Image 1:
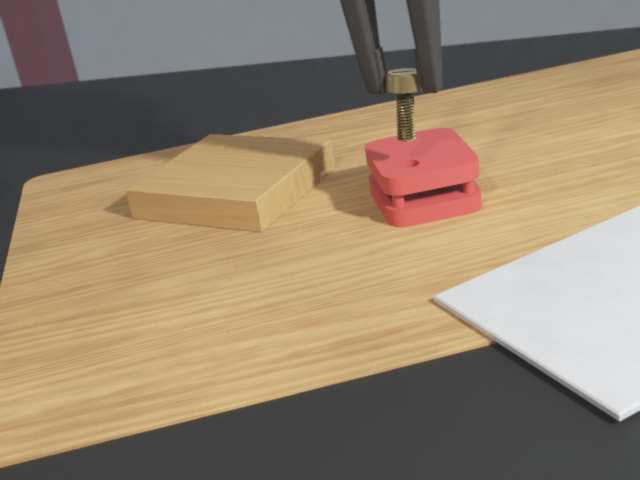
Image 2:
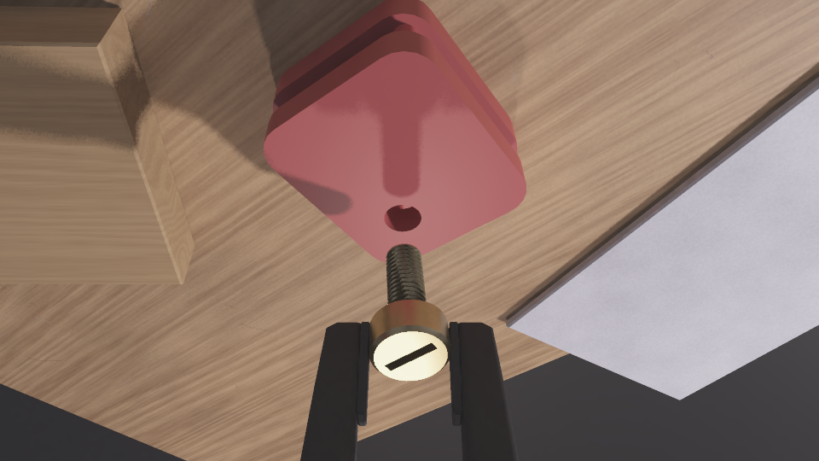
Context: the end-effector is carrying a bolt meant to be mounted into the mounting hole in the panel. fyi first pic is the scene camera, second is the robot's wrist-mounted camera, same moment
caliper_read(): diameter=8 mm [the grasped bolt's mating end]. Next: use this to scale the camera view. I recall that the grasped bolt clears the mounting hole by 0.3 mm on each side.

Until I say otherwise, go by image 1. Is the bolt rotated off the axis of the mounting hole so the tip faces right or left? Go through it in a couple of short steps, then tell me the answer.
Tip at (406, 139)
20 mm back along its center line: (404, 92)
If it were straight, that would be at (401, 93)
The difference has a component of 3.9 px right
At about 2.46 px/mm, that's 3.9 / 2.46 = 1.6 mm
Its rear end leans asin(1.6 / 20) = 5° that way, so its tip points left
So: left
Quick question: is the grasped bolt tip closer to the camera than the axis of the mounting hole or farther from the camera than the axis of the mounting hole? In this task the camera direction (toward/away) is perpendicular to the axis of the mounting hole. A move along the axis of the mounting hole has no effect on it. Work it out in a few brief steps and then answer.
Image 1: tip at (406, 139), mounting hole at (409, 163)
Image 2: tip at (403, 256), mounting hole at (402, 218)
Let g be the gap along the axis, d the offset away from image 1's camera, and s the offset to the right in image 1
s ≈ -0.2 mm
In image 1 it looks 10.1 mm out along the axis: 0.93 g + 0.38 d = 10.1
In image 2 it looks 8.3 mm out along the axis: 0.69 g - 0.66 d - 0.28 s = 8.3
Solving: g = 11.2 mm, d = -0.8 mm
So: closer
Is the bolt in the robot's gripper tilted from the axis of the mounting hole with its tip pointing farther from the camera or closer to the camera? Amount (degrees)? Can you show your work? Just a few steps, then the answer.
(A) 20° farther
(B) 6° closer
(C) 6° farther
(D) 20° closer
If it were straight, the bolt would be seen about 69° from end-on
It's seen about 75° from end-on
Its rear end leans 75 - 69 = 6° farther from the camera, so its tip points closer to the camera
So: B
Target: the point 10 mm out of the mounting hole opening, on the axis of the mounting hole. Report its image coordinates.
(407, 141)
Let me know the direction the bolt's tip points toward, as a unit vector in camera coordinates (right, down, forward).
[0.06, 0.93, 0.36]
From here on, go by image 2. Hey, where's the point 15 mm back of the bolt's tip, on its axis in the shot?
(407, 305)
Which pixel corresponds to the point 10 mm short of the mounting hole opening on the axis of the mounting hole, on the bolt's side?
(403, 250)
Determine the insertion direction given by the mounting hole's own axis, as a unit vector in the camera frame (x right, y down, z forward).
[-0.02, -0.71, 0.71]
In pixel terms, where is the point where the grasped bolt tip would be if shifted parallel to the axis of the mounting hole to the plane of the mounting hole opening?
(403, 220)
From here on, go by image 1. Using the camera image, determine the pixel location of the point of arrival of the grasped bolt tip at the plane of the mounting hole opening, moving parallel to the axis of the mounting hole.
(408, 164)
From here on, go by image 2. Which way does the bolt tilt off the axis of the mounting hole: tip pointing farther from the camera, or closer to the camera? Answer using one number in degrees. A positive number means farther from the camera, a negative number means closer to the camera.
7
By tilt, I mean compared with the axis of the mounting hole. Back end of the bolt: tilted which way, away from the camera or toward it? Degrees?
Toward the camera, 7°
